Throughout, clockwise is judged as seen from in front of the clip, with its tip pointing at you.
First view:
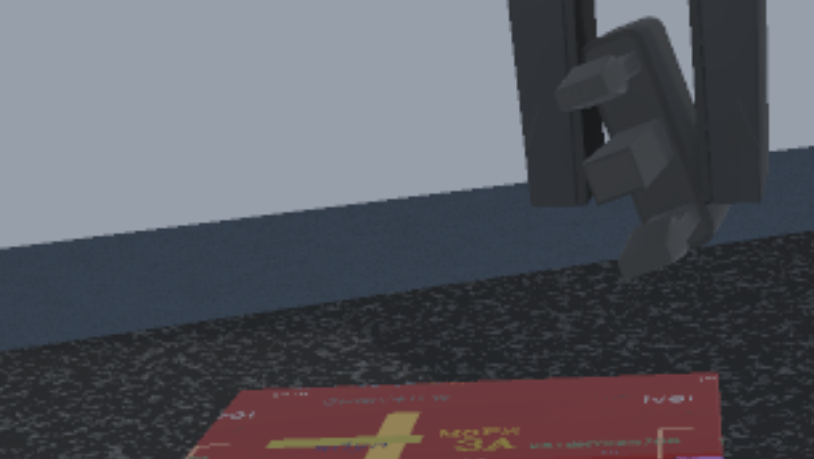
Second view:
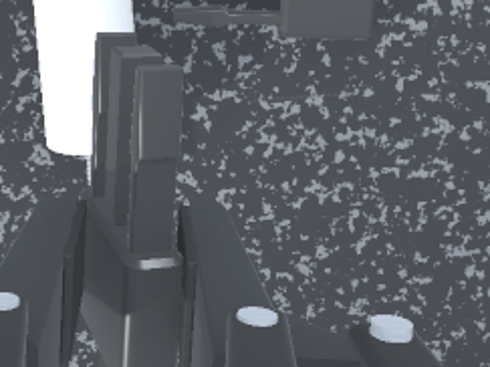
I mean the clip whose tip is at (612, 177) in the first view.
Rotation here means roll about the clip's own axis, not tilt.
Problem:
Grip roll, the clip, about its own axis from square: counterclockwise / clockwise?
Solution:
counterclockwise
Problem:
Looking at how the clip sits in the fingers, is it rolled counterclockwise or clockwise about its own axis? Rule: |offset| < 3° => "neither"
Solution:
counterclockwise
